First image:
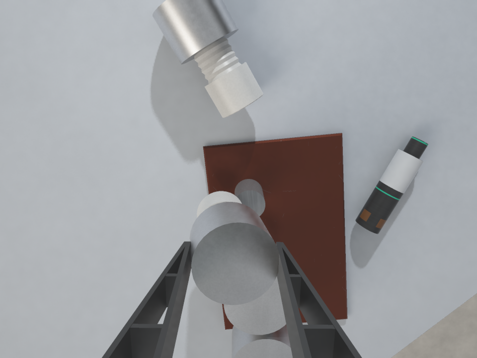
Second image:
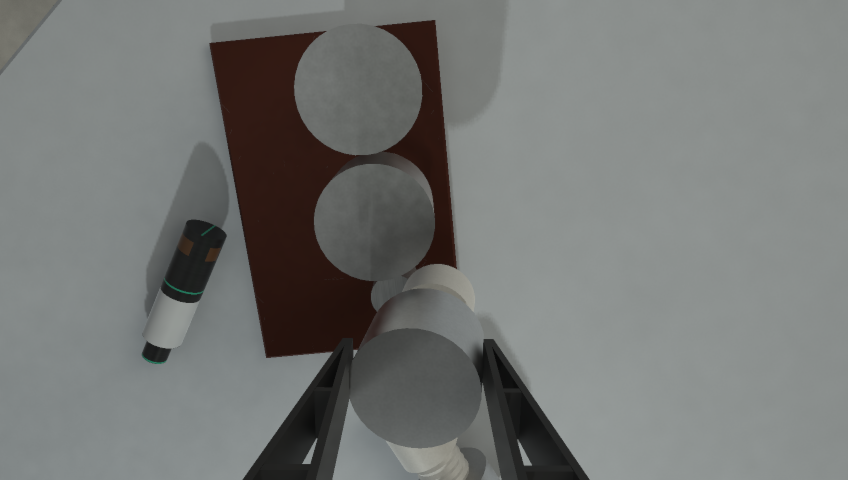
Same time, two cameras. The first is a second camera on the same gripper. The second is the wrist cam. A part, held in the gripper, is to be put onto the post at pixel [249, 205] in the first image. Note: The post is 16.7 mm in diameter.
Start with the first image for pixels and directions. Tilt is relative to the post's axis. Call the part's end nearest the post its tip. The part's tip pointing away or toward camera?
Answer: away
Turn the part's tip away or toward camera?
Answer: toward
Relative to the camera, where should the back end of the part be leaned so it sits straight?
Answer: Away from the camera
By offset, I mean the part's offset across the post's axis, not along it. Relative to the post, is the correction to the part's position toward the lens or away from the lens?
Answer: Toward the lens
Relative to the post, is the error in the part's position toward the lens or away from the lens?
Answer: Away from the lens
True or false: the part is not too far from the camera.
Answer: False
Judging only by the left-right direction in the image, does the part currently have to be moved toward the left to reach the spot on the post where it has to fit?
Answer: No
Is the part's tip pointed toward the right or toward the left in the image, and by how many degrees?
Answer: Toward the left, 8°
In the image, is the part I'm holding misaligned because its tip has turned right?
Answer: No
